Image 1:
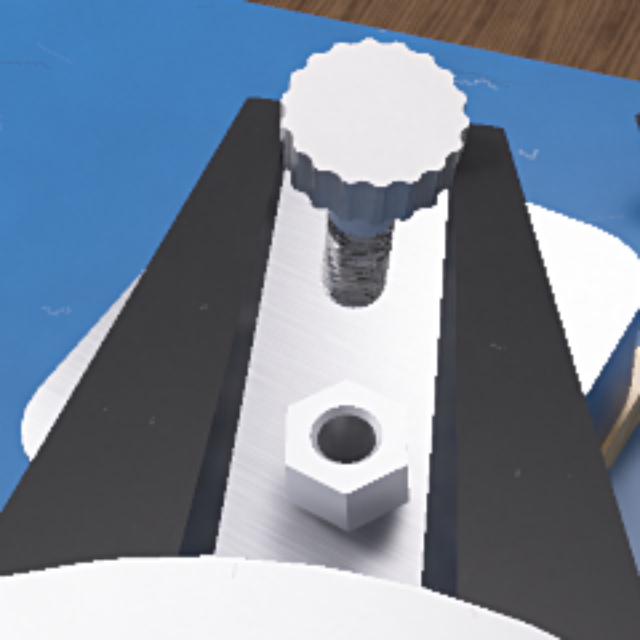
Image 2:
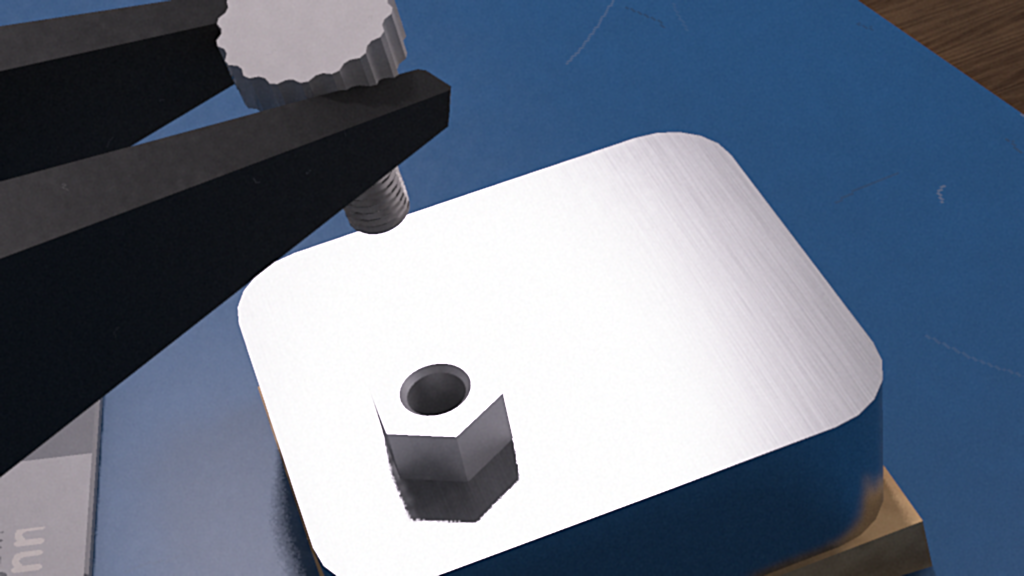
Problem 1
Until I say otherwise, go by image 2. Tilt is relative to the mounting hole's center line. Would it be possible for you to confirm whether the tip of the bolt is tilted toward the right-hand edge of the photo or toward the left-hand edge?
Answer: It is tilted toward the right-hand edge.

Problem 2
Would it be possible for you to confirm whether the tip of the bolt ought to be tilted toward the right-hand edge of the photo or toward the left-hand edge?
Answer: It ought to be tilted toward the left-hand edge.

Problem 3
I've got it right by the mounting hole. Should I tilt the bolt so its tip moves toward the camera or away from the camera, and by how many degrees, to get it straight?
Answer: Tip toward the camera, 11°

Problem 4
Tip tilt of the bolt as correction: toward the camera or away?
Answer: As correction, the tip should be tilted 11° toward the camera.

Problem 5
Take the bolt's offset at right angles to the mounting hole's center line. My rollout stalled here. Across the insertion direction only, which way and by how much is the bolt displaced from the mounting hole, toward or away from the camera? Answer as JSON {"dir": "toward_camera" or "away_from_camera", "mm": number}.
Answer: {"dir": "toward_camera", "mm": 3.8}

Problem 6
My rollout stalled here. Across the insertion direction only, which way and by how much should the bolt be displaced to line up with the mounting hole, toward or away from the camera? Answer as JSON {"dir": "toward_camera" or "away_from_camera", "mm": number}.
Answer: {"dir": "away_from_camera", "mm": 3.8}

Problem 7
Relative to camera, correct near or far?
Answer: Far

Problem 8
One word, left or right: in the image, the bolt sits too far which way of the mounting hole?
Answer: left

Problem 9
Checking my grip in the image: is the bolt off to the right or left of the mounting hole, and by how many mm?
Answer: Left, 1.1 mm

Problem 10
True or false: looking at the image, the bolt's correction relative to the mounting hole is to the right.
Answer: True
